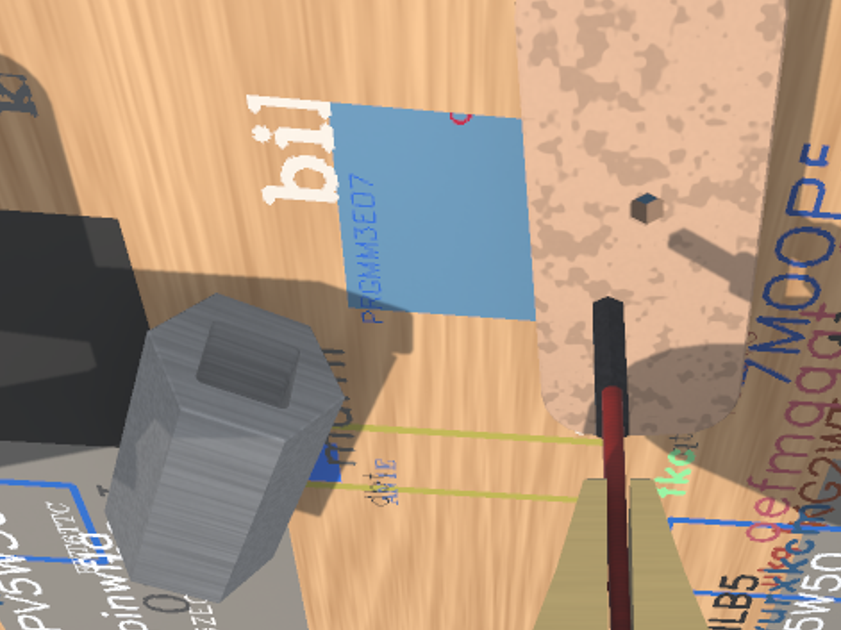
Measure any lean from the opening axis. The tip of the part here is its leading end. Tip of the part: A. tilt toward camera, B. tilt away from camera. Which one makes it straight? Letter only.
B

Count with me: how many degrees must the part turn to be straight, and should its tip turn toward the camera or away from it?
5 degrees, away from the camera.

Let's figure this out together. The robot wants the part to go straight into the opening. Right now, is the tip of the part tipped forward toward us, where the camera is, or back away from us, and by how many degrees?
Forward toward us, 5 degrees.

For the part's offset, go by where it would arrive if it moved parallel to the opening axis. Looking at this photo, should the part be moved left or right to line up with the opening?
It should be moved right.
